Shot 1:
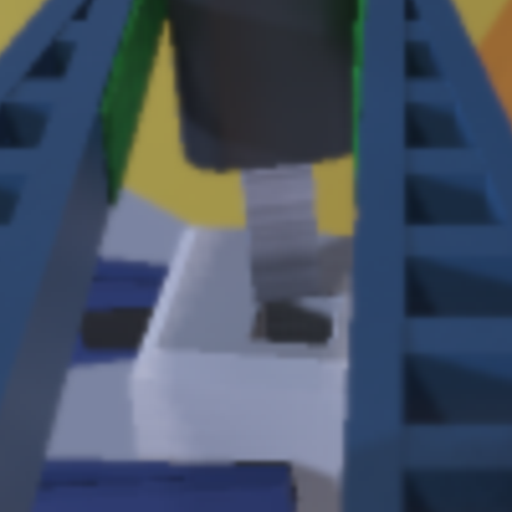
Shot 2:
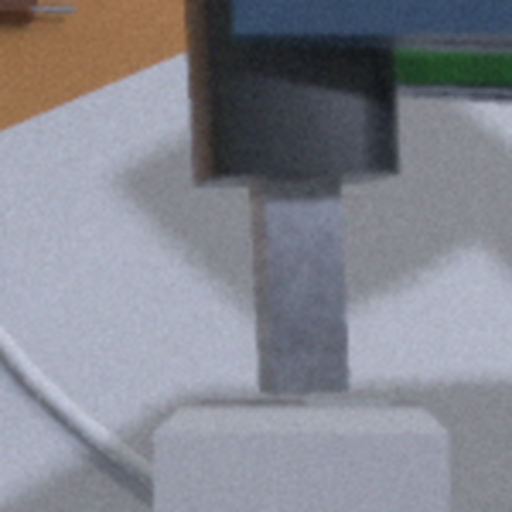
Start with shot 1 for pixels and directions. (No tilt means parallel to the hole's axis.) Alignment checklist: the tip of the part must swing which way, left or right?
left
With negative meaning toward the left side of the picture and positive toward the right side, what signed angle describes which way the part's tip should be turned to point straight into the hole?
-2°
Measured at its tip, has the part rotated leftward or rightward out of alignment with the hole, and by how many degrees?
Rightward, 2°
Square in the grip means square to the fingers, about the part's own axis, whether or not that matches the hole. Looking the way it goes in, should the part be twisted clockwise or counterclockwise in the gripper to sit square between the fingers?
It should be twisted clockwise in the gripper.
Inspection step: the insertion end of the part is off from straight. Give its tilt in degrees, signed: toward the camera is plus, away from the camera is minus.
3°
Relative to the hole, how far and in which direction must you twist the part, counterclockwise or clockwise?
Twist it 15° clockwise.
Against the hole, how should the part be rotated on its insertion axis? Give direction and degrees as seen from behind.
Clockwise 15°
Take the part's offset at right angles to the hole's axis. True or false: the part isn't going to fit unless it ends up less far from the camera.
True
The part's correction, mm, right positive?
1.0 mm
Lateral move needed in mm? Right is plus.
1.0 mm
